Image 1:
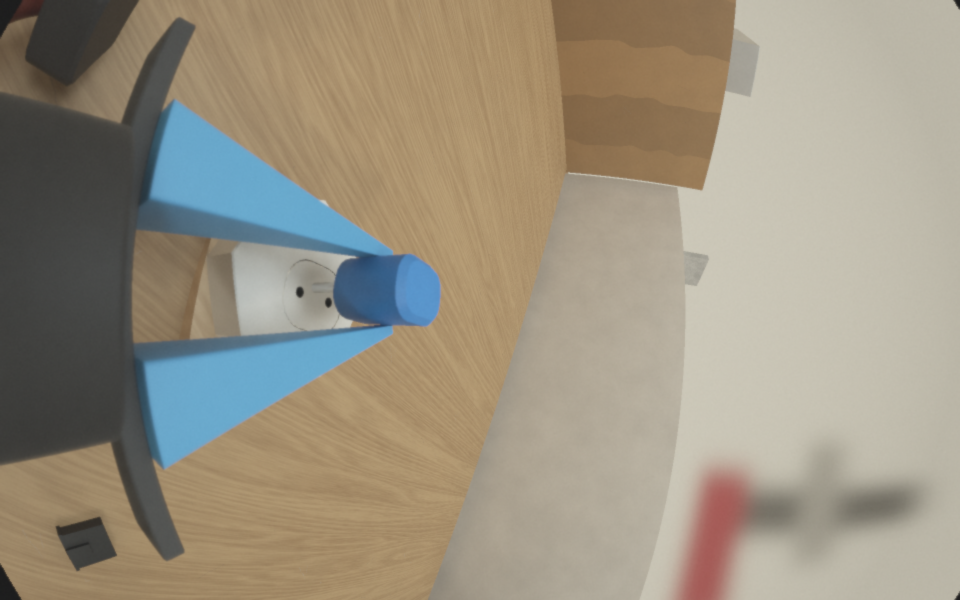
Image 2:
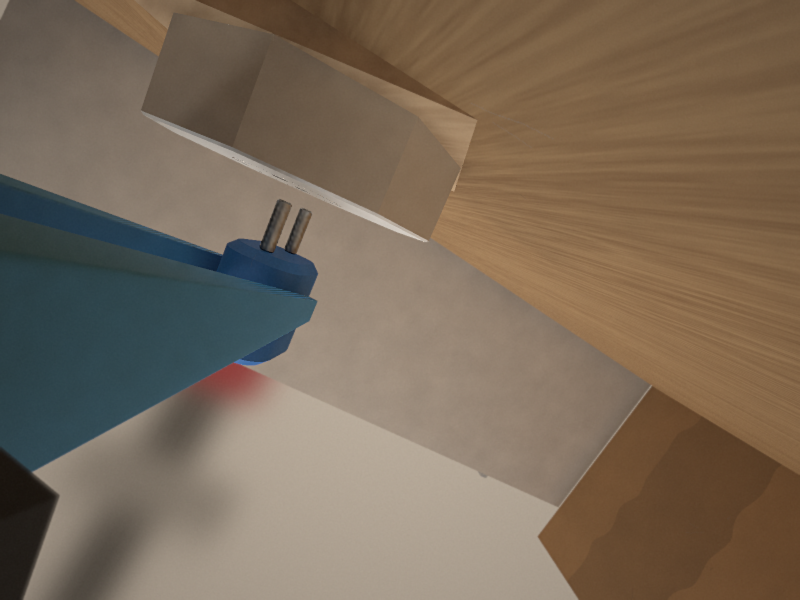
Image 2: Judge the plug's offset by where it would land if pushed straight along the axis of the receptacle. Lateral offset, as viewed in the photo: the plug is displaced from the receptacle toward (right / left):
Right
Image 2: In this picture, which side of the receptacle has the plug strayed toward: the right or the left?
It has strayed toward the right.
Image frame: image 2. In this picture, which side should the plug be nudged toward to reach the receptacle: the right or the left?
It should be nudged toward the left.
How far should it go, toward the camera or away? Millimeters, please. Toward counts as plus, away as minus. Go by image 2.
+2 mm
